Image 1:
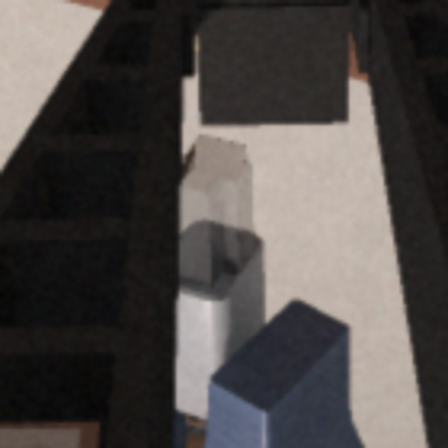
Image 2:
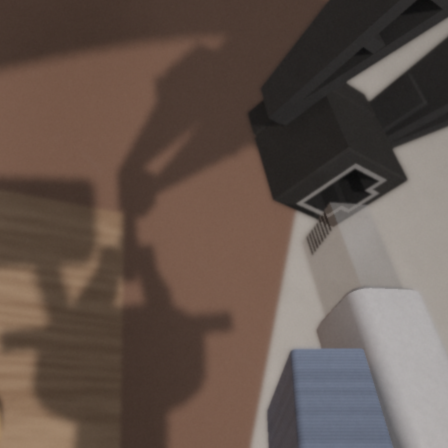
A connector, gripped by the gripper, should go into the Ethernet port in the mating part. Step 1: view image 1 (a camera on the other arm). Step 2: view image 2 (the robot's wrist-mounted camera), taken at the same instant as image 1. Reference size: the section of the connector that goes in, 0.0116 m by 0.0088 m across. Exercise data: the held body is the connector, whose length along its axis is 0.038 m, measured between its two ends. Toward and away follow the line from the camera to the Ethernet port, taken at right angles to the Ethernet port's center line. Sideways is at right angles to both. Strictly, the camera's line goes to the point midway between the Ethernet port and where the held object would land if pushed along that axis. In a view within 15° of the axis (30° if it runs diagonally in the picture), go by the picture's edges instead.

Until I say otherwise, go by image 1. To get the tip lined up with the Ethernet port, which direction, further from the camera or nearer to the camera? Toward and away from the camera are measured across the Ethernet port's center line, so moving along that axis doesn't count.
further
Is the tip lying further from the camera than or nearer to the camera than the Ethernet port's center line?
nearer
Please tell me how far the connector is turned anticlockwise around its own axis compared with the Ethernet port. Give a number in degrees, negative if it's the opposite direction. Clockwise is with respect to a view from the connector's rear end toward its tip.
25
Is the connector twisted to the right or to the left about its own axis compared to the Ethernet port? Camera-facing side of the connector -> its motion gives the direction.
left
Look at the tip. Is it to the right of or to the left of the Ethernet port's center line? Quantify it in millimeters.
left, 8.6 mm
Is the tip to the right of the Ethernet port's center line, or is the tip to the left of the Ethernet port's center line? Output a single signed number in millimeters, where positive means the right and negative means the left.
-8.6
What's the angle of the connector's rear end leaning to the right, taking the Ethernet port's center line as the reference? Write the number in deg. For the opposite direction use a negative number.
0
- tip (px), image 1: (204, 161)
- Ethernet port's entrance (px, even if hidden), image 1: (271, 86)
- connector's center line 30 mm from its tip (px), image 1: (212, 342)
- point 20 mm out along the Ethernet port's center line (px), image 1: (272, 217)
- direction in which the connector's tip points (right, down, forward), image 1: [-0.04, -0.89, -0.45]
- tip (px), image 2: (332, 223)
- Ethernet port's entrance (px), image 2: (340, 191)
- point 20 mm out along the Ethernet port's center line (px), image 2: (381, 293)
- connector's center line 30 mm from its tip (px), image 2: (405, 420)
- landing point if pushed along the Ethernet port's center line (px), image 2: (314, 173)
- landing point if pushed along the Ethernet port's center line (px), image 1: (201, 92)
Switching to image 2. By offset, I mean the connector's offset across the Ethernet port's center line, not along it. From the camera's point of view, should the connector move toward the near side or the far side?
Toward the far side.
